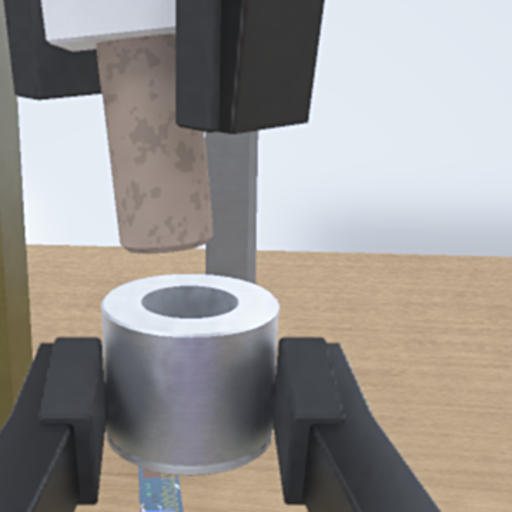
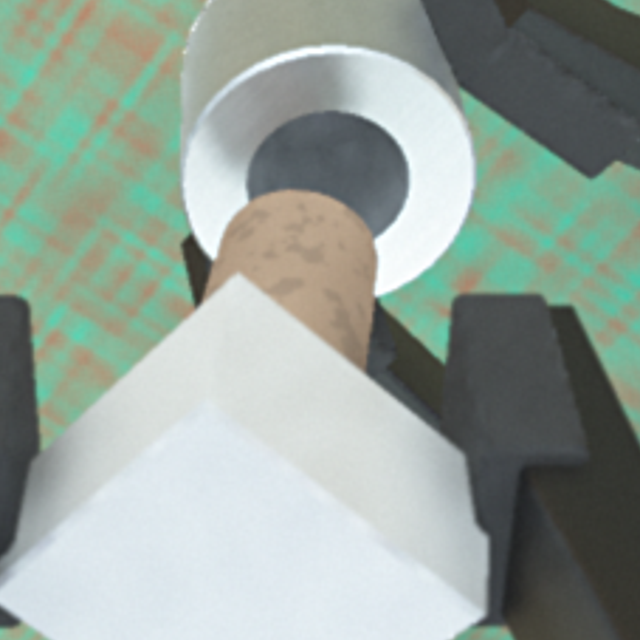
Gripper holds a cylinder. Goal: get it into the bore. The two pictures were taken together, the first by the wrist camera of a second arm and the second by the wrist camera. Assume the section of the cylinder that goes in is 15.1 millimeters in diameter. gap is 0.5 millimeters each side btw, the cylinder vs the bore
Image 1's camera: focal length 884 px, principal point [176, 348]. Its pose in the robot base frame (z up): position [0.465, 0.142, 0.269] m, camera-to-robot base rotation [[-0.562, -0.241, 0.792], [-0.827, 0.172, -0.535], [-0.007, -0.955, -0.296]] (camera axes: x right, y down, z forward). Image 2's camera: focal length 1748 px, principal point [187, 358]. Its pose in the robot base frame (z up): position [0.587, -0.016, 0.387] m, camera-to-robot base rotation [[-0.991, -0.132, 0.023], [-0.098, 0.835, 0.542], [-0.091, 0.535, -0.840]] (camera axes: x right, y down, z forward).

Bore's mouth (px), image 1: [189, 301]
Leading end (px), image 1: [167, 245]
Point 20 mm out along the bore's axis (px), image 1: [190, 179]
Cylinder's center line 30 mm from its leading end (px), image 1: [146, 49]
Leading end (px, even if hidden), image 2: [299, 254]
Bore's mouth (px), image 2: [328, 184]
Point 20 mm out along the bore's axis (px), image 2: [340, 299]
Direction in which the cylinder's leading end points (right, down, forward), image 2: [0.16, -0.58, 0.80]
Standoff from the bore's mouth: 9.1 mm
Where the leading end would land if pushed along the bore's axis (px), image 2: [295, 204]
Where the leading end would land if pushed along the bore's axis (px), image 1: [167, 299]
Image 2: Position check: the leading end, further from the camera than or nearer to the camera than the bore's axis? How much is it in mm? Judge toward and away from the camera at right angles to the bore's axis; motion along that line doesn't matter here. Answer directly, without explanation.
Further, 1.8 mm
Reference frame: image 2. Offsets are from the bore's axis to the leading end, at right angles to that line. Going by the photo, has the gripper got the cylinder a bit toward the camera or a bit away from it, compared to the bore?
A bit away from the camera, 1.8 mm.
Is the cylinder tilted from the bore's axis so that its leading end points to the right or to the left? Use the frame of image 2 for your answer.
Right
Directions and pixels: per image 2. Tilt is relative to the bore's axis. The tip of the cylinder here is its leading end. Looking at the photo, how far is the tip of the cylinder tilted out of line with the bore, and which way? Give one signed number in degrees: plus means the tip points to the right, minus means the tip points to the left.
9°
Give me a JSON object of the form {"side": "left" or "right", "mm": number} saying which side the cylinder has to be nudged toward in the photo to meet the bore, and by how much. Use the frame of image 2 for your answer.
{"side": "right", "mm": 3.3}
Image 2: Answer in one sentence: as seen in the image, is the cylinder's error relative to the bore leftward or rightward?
Its error is leftward.
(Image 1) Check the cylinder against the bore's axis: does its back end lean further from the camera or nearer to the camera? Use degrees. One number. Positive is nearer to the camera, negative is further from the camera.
-7
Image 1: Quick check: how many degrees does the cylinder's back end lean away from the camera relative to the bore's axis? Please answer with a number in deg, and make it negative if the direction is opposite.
7
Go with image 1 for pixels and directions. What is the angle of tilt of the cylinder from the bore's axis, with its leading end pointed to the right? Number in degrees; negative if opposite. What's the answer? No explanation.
6
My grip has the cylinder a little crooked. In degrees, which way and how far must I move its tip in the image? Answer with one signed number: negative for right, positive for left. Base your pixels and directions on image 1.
6°
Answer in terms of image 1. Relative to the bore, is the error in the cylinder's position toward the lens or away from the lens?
Away from the lens
